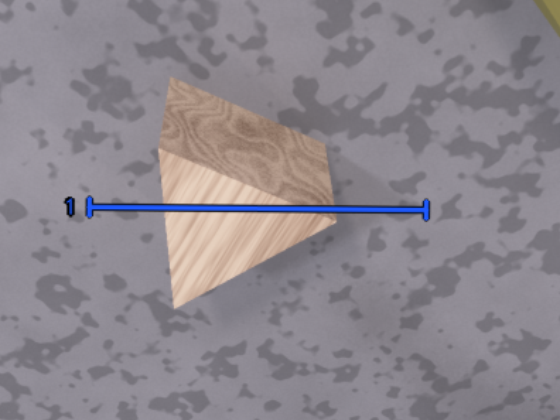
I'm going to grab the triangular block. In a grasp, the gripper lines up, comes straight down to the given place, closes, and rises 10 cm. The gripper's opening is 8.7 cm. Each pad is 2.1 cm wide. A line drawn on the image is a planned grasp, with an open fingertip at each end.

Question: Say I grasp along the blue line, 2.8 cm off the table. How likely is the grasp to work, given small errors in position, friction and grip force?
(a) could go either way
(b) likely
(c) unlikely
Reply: b
